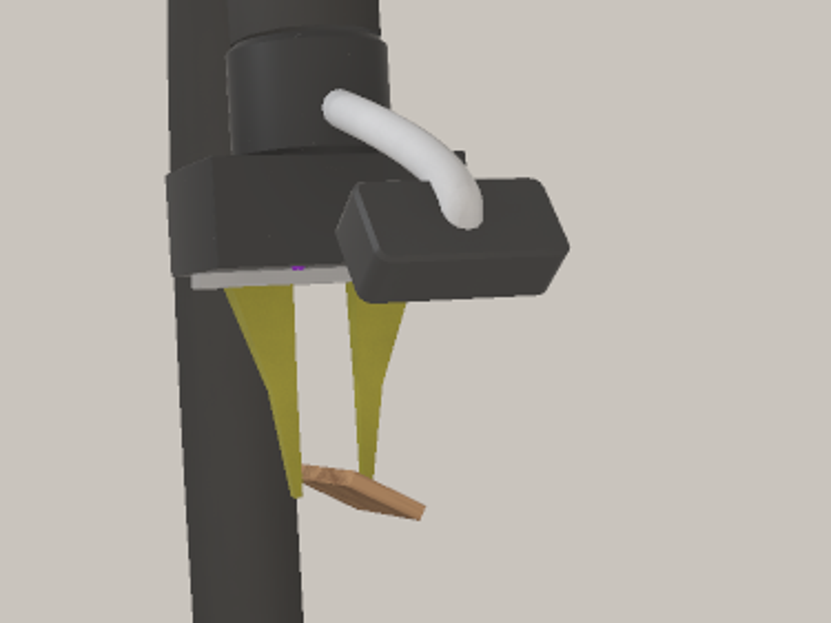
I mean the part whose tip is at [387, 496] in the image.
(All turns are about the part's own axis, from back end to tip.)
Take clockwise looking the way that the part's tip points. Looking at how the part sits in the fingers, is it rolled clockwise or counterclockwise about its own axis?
counterclockwise
